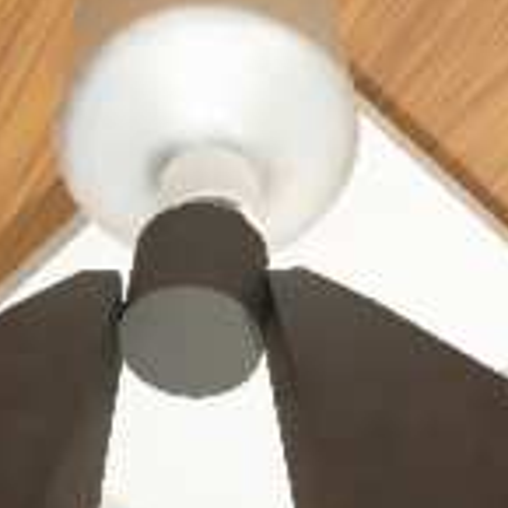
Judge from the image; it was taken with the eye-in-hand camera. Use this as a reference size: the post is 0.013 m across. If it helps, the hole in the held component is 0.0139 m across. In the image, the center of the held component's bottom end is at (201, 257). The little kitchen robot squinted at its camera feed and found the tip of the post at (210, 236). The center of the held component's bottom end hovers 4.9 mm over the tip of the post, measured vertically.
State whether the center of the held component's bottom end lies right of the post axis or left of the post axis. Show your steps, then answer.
Leading end at (201, 257), post at (210, 236)
Gap along the axis ≈ 4.9 mm
Pushed straight on, it lands at (201, 233)
Its miss has a component of 9.4 px left
Scale that way ≈ 7.99 px/mm
Offset = 9.4 / 7.99 = 1.2 mm
So: Left
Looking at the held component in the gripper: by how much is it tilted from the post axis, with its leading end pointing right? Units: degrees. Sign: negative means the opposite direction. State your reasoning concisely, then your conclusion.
Leading end at (201, 257)
10 mm back along its center line: (194, 308)
If it were straight, that would be at (202, 308)
The difference has a component of 8.1 px left
At about 8.68 px/mm, that's 8.1 / 8.68 = 0.9 mm
Its rear end leans asin(0.9 / 10) = 5° that way, so its leading end points right
So: 5
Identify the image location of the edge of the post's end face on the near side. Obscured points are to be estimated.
(209, 192)
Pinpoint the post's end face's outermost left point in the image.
(158, 237)
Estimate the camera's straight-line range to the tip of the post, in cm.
15.1 cm
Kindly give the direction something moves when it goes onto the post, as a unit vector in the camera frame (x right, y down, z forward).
[0.00, -0.60, 0.80]
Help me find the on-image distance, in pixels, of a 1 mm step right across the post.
8.0
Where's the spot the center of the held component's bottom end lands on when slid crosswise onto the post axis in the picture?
(211, 259)
